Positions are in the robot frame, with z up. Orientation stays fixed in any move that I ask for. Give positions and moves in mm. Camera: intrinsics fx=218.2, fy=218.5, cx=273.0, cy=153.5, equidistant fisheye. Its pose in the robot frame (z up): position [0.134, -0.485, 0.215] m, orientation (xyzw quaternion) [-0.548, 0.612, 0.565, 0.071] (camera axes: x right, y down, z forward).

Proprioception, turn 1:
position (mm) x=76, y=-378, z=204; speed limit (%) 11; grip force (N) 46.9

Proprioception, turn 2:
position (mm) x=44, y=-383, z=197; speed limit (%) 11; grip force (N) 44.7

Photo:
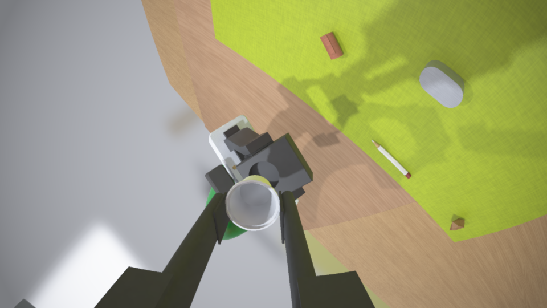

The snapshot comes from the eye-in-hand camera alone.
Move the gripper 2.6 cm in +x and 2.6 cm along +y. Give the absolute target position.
x=70, y=-357, z=197
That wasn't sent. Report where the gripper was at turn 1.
x=76, y=-378, z=204
